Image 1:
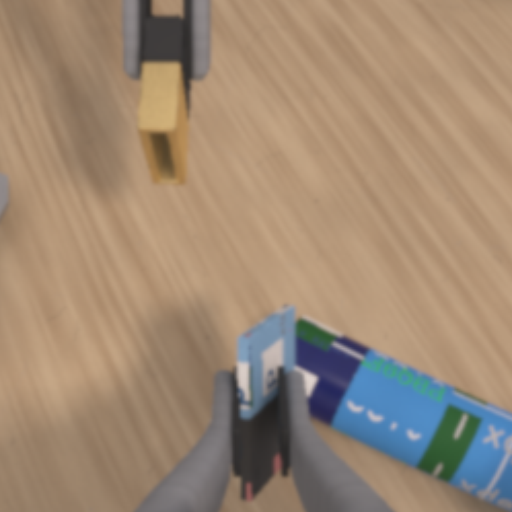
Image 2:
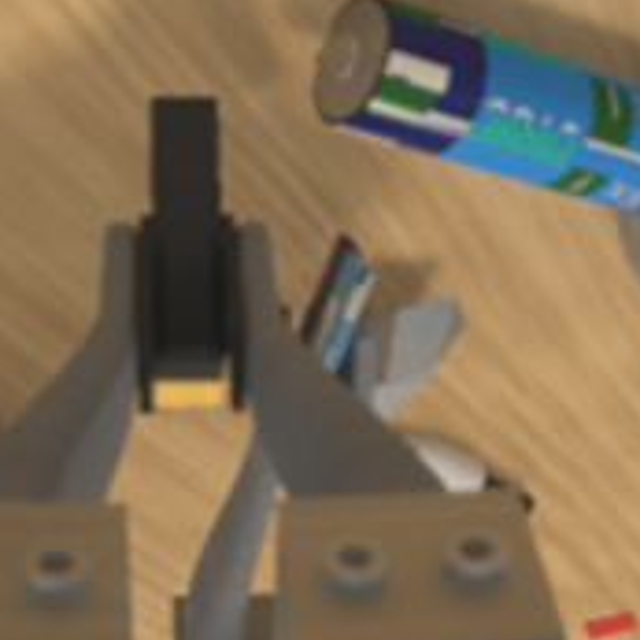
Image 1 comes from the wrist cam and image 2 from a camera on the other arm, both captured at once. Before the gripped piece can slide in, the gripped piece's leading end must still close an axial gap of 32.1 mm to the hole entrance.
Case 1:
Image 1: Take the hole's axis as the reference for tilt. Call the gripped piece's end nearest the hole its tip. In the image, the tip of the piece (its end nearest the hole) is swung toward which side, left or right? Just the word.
left
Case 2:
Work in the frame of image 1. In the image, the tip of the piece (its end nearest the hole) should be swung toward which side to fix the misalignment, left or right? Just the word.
right
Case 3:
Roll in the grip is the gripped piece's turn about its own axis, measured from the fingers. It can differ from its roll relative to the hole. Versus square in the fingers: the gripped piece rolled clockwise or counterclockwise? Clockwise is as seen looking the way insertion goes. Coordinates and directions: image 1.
Counterclockwise
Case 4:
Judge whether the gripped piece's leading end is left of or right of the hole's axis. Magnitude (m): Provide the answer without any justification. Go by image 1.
0.0207 m right
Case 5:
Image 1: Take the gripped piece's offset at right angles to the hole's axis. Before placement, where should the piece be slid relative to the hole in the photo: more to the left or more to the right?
It should be slid more to the left.
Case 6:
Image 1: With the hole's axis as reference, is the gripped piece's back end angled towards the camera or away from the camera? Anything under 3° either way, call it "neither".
Away
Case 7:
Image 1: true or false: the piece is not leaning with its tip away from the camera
true
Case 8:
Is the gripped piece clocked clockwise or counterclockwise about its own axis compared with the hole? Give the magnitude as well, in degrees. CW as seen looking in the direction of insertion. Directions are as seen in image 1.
22° counterclockwise
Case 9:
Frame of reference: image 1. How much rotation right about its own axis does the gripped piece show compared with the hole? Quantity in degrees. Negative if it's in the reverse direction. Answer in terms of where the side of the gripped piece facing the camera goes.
-22
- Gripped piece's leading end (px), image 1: (267, 319)
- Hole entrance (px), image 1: (163, 159)
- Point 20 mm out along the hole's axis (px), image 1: (158, 256)
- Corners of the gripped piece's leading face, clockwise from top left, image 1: (237, 336), (284, 304), (294, 305), (248, 337)
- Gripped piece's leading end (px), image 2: (336, 350)
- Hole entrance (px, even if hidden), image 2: (185, 285)
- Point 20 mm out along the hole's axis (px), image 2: (184, 325)
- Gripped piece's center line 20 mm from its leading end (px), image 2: (322, 319)
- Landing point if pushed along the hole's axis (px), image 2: (362, 290)
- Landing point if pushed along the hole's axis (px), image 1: (267, 159)
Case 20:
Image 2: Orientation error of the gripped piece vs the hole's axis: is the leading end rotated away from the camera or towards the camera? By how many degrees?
26° towards
